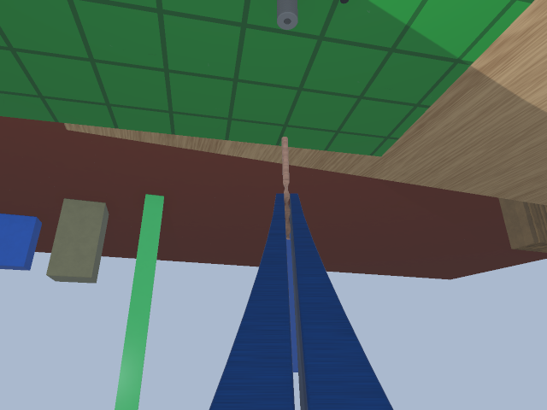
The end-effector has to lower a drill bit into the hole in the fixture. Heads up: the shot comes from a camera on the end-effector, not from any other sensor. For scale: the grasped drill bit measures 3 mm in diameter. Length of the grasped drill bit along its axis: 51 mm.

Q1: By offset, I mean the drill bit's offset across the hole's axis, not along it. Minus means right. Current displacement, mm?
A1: 2.4 mm
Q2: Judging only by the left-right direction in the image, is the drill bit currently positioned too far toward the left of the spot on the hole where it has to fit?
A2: Yes
